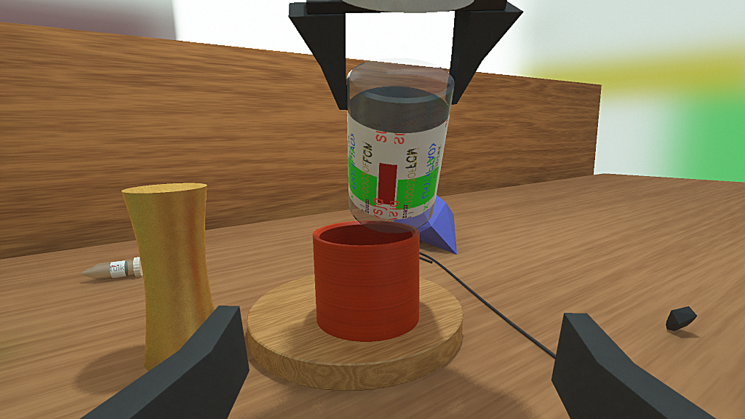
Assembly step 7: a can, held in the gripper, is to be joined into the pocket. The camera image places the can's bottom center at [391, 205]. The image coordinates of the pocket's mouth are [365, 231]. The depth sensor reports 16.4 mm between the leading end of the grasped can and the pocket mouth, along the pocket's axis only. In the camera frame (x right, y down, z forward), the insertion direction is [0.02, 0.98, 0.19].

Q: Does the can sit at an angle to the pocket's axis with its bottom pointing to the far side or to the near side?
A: far side
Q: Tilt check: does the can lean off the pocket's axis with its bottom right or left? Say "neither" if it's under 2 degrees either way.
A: left
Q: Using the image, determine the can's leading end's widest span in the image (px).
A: 79 px
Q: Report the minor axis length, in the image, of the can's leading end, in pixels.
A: 51 px
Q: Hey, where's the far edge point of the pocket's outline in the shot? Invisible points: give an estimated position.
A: [367, 221]
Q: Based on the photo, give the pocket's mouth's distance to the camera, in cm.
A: 29.0 cm
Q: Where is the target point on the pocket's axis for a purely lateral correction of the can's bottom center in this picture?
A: [365, 209]
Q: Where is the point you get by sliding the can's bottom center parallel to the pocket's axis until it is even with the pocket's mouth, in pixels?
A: [391, 226]
